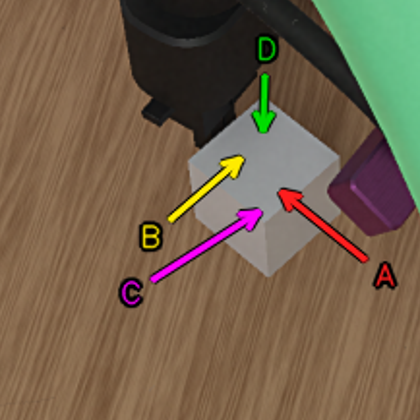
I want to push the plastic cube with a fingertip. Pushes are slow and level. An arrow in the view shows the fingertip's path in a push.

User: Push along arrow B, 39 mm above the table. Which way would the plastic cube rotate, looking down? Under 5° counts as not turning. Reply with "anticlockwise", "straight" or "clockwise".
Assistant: clockwise
